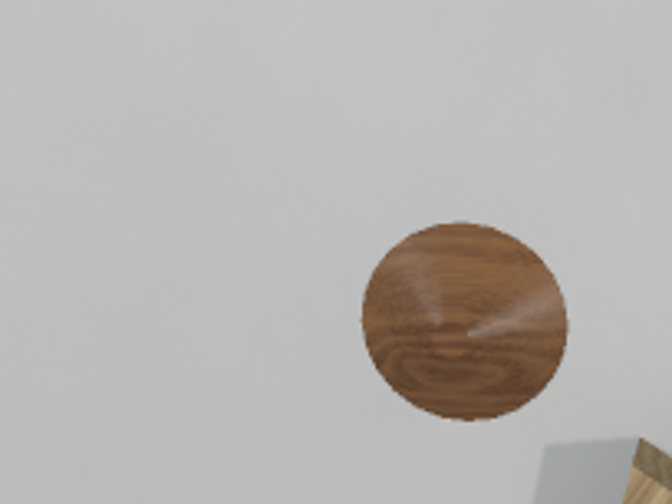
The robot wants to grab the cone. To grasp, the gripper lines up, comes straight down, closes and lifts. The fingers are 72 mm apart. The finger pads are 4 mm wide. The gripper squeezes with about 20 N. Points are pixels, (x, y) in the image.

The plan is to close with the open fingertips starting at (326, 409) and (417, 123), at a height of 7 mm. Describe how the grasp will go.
The fingers miss it, and close on air.
